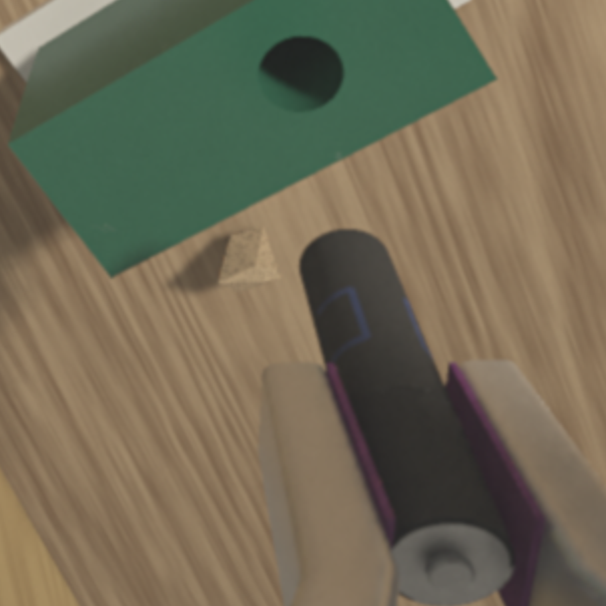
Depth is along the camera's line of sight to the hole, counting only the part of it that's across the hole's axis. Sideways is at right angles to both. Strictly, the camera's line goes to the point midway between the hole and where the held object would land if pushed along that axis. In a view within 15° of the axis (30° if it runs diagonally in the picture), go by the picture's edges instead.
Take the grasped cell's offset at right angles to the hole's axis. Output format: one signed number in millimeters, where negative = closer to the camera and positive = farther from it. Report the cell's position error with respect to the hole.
16.9
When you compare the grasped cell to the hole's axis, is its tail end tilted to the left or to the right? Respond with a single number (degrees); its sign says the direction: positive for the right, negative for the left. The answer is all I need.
1
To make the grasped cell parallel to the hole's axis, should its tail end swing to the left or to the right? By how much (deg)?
1 degree left
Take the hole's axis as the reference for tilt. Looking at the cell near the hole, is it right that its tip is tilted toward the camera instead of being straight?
Yes
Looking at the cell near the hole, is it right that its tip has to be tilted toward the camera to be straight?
No
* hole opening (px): (300, 74)
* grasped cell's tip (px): (343, 263)
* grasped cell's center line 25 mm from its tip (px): (386, 386)
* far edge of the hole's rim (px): (312, 110)
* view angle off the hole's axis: 26 degrees
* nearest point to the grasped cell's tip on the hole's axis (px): (334, 169)
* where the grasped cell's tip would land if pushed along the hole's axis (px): (309, 154)
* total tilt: 4 degrees
